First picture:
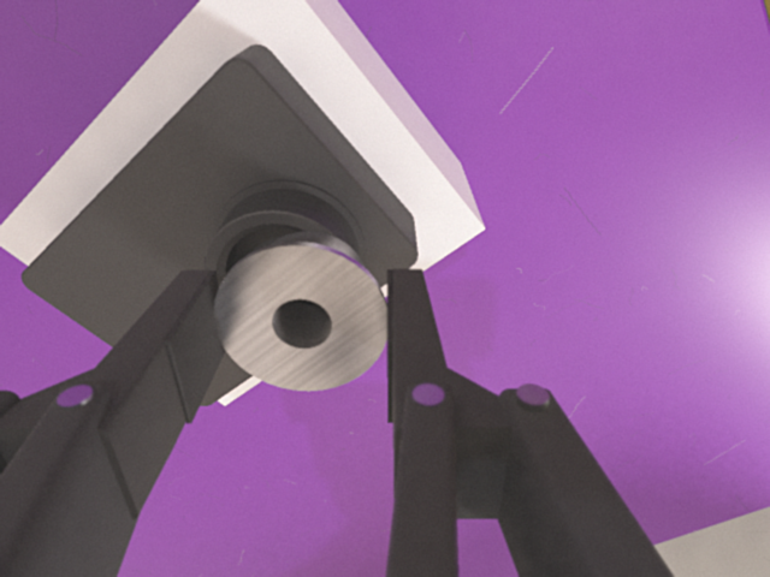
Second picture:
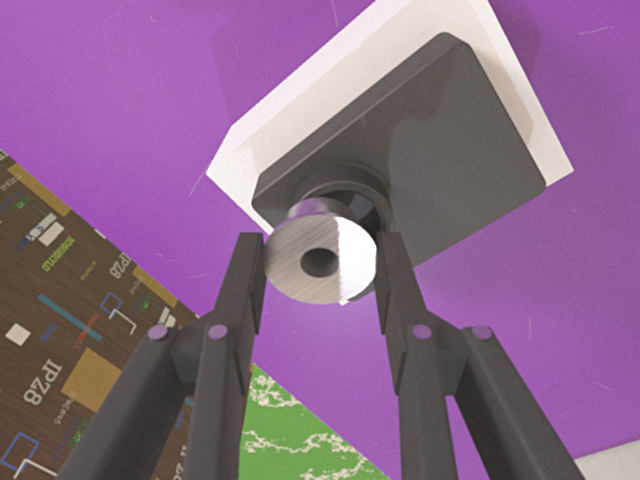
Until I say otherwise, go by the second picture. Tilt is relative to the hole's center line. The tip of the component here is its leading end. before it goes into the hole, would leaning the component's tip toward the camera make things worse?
yes
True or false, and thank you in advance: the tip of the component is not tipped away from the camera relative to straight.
True
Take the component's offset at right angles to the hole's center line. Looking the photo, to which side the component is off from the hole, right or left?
Left
